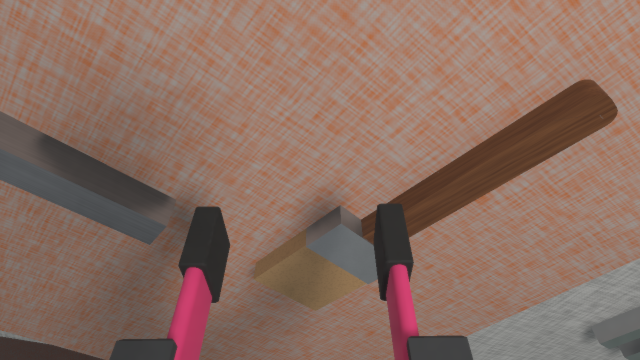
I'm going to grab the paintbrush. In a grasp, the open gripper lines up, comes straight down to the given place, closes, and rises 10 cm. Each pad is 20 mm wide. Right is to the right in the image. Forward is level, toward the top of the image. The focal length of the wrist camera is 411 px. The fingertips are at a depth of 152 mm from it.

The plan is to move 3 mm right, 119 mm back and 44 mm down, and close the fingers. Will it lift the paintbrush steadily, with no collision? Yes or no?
No

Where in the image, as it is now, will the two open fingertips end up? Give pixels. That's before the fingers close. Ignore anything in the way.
(270, 297) and (355, 295)

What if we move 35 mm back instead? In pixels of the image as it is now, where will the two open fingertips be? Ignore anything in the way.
(238, 280) and (367, 278)

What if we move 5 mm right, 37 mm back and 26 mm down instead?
(256, 237) and (372, 236)
